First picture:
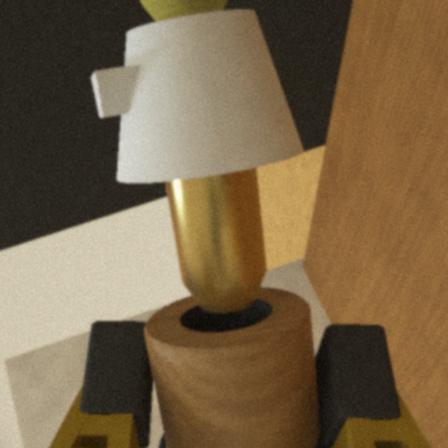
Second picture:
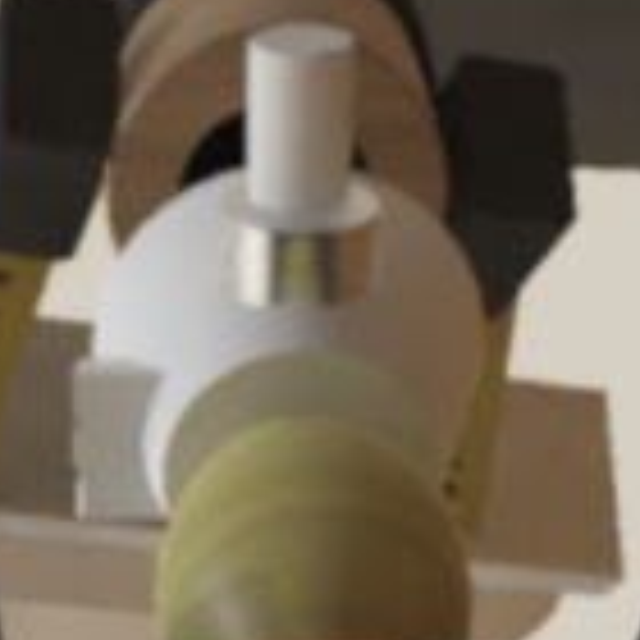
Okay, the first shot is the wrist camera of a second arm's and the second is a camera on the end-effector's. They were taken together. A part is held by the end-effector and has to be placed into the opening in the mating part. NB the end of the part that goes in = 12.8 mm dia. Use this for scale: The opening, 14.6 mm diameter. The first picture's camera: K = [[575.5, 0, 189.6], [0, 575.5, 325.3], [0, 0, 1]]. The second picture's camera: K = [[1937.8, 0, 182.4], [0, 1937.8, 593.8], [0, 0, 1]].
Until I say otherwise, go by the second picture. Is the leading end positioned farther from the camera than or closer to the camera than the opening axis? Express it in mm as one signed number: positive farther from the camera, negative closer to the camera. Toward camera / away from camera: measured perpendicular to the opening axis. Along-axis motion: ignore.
1.9
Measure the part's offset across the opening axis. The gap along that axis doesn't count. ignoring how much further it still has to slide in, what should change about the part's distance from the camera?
make it closer
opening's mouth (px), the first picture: (225, 313)
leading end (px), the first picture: (227, 302)
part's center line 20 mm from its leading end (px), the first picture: (209, 166)
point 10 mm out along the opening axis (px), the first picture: (217, 251)
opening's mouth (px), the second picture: (275, 198)
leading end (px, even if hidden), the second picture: (277, 234)
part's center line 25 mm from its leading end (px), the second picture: (292, 381)
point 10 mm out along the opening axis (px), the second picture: (280, 249)
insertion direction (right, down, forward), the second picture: [0.00, -0.53, 0.85]
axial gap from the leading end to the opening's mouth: 2.4 mm
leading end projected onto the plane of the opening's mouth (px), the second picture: (276, 222)
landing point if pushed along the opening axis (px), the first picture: (229, 317)
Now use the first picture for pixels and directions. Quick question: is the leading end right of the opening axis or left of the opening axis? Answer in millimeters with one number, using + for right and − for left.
0.5
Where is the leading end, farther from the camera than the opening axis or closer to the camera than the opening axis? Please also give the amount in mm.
1.8 mm closer
